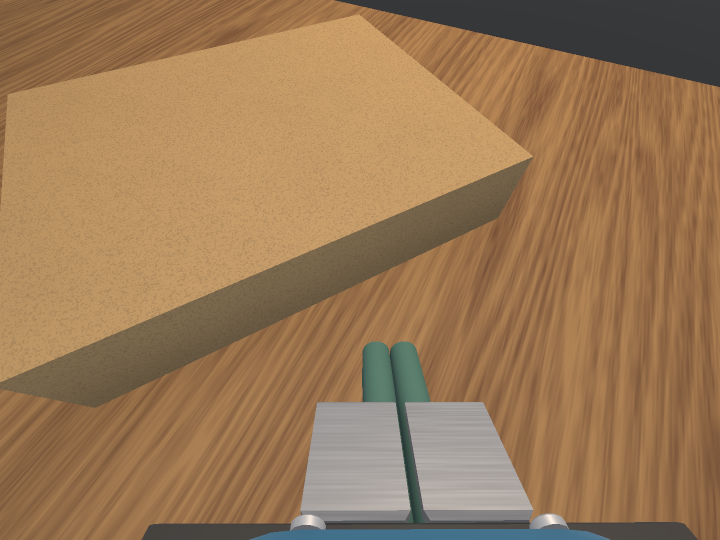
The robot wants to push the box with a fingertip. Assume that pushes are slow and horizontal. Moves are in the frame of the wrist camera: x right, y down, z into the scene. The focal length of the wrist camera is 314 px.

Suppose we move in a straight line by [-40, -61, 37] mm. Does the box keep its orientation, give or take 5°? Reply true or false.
true
